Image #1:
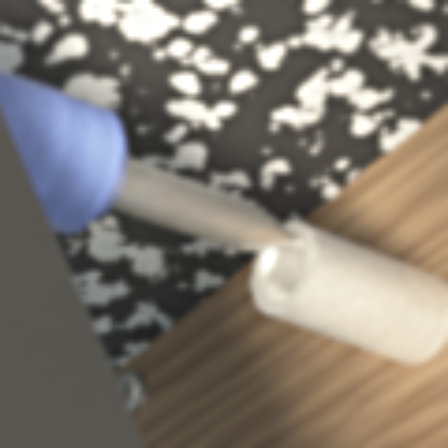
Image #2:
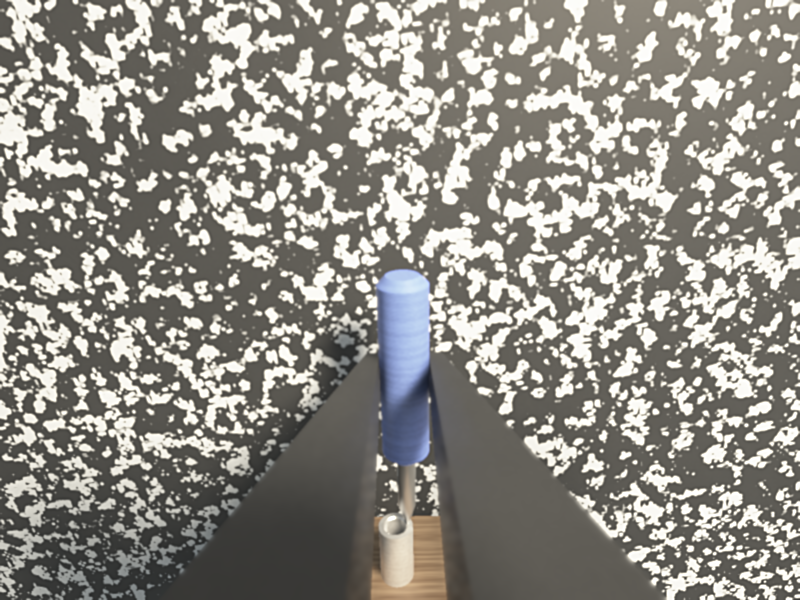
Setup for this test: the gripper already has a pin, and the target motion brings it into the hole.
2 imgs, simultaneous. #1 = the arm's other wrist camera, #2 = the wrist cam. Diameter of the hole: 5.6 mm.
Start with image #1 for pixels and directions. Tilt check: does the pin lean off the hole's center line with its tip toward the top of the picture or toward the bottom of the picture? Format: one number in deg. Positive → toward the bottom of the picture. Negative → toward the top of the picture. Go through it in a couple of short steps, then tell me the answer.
Tip at (302, 246)
20 mm back along its center line: (123, 184)
If it were straight, that would be at (122, 178)
The difference has a component of 5.3 px toward the bottom of the picture
At about 11.35 px/mm, that's 5.3 / 11.35 = 0.5 mm
Its back end leans asin(0.5 / 20) = 1° that way, so its tip points toward the top of the picture
So: -1
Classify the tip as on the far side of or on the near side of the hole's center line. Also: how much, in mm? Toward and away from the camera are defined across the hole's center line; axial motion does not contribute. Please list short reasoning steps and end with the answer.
Image #1: tip at (302, 246), hole at (283, 267)
Image #2: tip at (407, 523), hole at (395, 525)
Let g be the gap along the axis, d the offset away from image #1's camera, and s the offset downward in image #1
s ≈ -2.5 mm
In image #1 it looks -0.9 mm out along the axis: 0.82 g + 0.57 d + 0.01 s = -0.9
In image #2 it looks 3.1 mm across the axis (right is positive): -0.69 d - 0.72 s = 3.1
Solving: g = 0.2 mm, d = -1.9 mm
So: Near side, 1.9 mm
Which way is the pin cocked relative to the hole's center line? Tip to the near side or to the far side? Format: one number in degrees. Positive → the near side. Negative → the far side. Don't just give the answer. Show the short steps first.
Tip at (302, 246)
20 mm back along its center line: (123, 184)
If it were straight, that would be at (122, 178)
The difference has a component of 2.9 px to the near side
At about 5.57 px/mm, that's 2.9 / 5.57 = 0.5 mm
Its back end leans asin(0.5 / 20) = 1° that way, so its tip points to the far side
So: -1
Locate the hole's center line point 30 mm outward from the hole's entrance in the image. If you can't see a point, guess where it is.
(9, 165)
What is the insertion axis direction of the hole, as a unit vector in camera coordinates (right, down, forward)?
[0.88, 0.33, 0.34]
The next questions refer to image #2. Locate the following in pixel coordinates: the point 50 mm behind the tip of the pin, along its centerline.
(403, 356)
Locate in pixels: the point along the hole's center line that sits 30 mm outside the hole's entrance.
(392, 428)
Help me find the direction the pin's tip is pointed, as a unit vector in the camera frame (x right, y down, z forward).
[0.02, 0.93, 0.36]
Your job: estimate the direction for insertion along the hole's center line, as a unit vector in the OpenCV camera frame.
[0.02, 0.94, 0.33]
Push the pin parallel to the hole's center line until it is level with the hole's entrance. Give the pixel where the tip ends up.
(407, 524)
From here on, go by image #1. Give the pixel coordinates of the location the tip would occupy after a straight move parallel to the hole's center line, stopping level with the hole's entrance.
(304, 247)
